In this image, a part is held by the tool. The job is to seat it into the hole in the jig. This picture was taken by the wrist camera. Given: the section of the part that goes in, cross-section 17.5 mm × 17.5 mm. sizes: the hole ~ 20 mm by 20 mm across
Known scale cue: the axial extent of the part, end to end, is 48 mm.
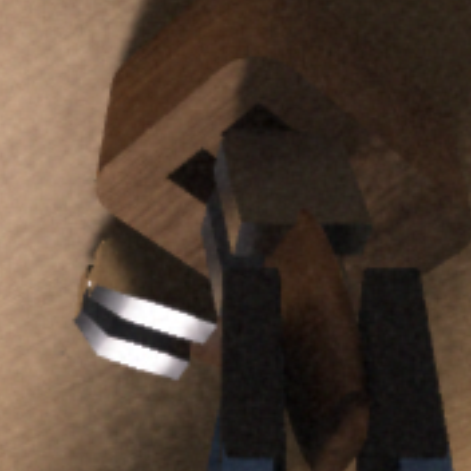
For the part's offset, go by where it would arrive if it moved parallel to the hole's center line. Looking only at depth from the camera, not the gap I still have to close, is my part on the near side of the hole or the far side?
It's on the near side.
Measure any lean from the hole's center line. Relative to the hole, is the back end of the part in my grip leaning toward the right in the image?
Yes
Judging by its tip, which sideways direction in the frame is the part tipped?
Left
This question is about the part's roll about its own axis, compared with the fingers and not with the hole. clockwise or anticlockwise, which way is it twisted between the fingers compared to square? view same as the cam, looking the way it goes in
clockwise
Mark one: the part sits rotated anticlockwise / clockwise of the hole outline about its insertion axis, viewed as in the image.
anticlockwise
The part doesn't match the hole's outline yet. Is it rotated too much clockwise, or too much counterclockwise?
It's rotated too much counterclockwise.
